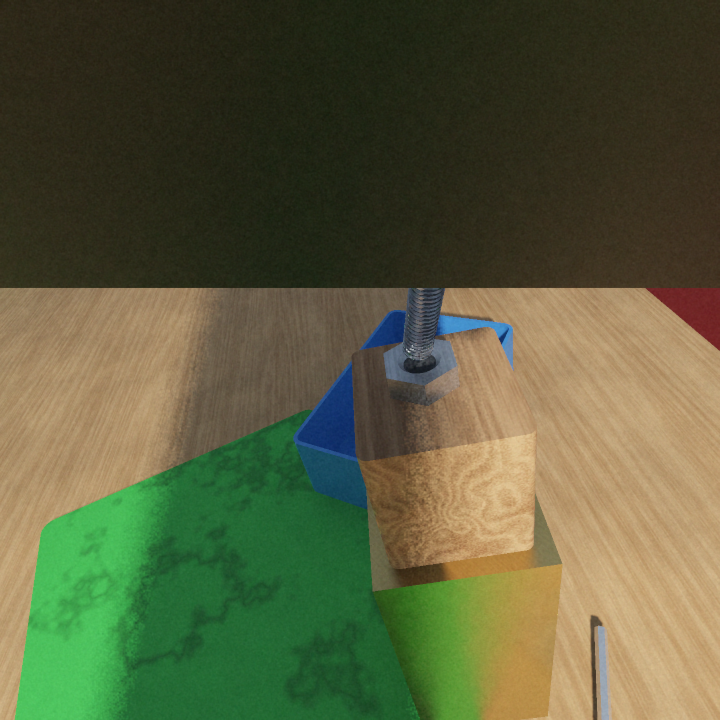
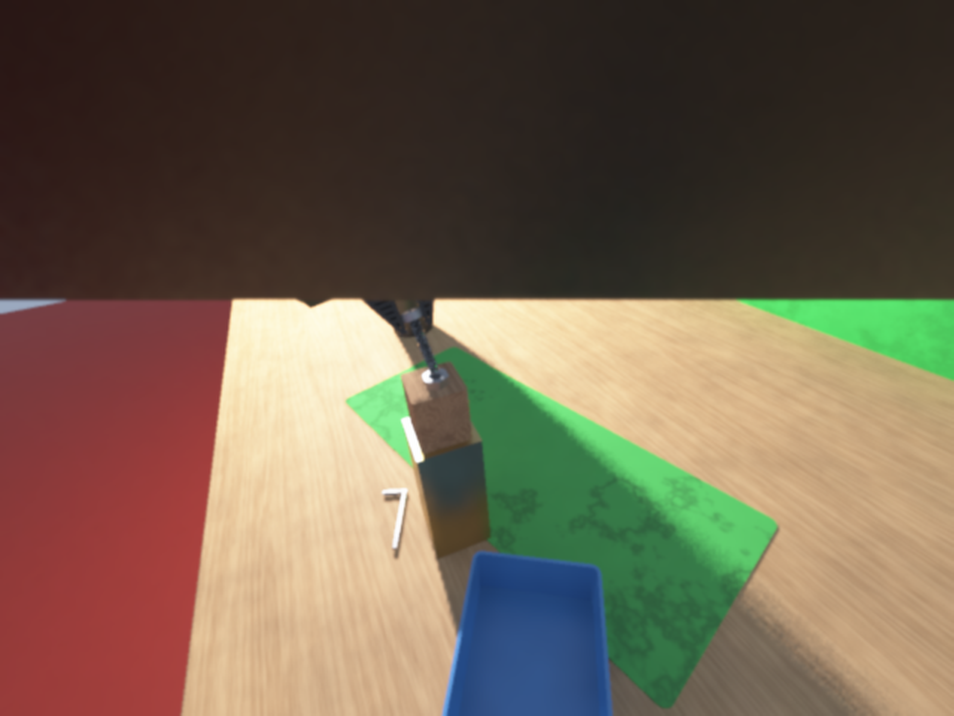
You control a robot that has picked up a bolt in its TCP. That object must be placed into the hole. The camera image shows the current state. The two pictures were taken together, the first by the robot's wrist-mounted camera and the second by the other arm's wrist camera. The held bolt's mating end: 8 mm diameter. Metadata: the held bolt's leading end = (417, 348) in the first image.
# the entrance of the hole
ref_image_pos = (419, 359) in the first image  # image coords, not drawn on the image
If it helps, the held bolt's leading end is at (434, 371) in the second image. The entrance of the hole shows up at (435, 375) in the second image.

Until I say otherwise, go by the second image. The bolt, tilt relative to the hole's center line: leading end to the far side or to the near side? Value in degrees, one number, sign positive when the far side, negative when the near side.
-17
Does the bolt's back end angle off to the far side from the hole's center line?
Yes
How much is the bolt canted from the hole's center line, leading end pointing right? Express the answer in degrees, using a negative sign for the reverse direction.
13
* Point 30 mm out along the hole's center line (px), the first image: (402, 255)
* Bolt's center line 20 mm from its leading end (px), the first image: (425, 297)
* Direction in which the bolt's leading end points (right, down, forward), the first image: [0.00, 0.55, 0.83]
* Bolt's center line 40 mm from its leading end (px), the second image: (414, 322)
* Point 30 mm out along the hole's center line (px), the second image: (430, 340)
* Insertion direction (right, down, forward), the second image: [0.07, 0.85, 0.53]
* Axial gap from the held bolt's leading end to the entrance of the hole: 3.4 mm
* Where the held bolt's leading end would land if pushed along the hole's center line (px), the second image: (435, 375)
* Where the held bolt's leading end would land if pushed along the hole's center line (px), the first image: (419, 358)
